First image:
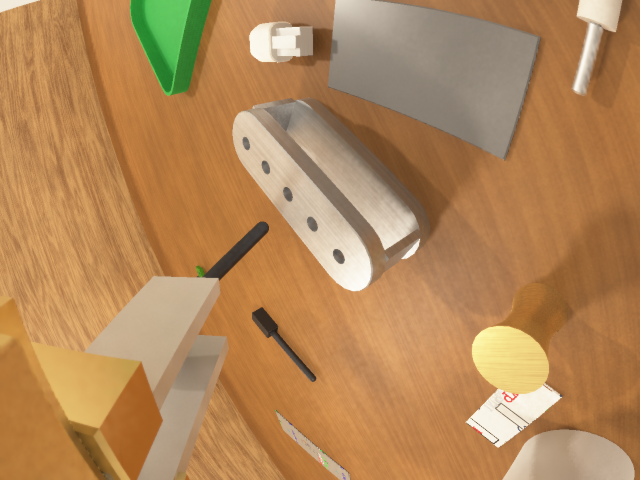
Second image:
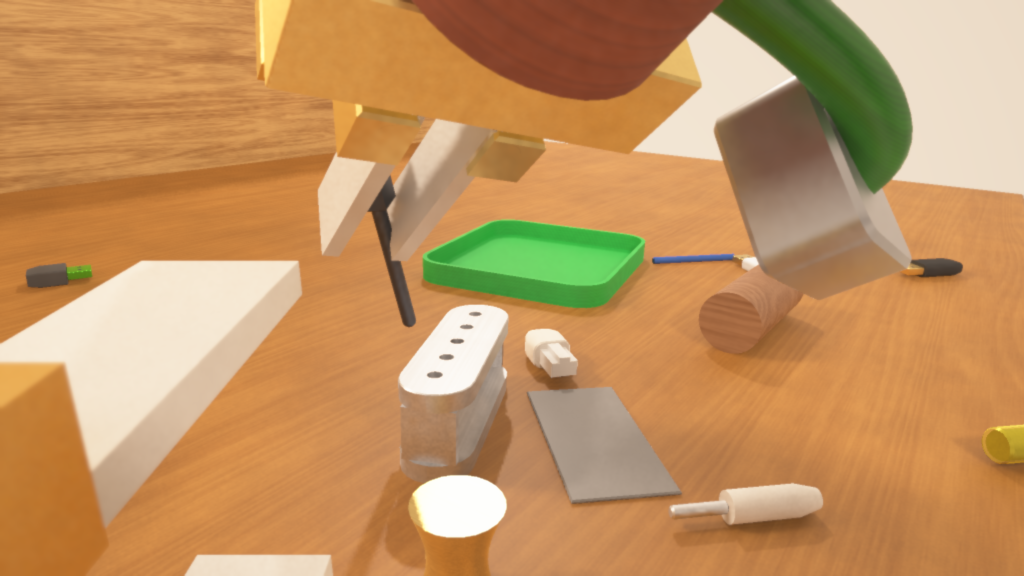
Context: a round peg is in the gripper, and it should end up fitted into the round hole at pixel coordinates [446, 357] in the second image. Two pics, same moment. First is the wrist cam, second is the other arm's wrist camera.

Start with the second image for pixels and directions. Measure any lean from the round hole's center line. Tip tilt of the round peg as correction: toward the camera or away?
As correction, the tip should be tilted 13.8° toward the camera.

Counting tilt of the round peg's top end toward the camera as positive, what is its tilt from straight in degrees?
13.8°

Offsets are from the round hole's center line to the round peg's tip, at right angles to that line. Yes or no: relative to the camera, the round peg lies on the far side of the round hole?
Yes

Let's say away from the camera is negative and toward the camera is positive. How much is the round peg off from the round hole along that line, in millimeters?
-21.2 mm

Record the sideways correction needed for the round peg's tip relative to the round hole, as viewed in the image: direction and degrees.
Left, 11.2°

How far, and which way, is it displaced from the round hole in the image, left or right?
12.7 mm left

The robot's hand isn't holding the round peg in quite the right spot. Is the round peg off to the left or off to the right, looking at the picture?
It's off to the left.

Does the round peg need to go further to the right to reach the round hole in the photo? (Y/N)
Y
